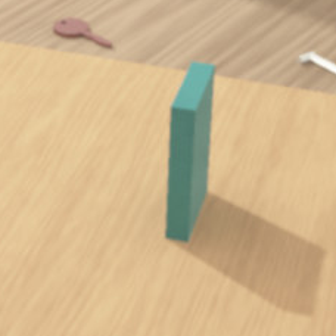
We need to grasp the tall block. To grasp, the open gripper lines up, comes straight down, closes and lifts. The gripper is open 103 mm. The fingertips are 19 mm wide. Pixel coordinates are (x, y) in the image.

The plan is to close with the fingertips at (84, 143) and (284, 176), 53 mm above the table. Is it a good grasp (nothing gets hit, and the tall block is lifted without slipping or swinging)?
Yes.
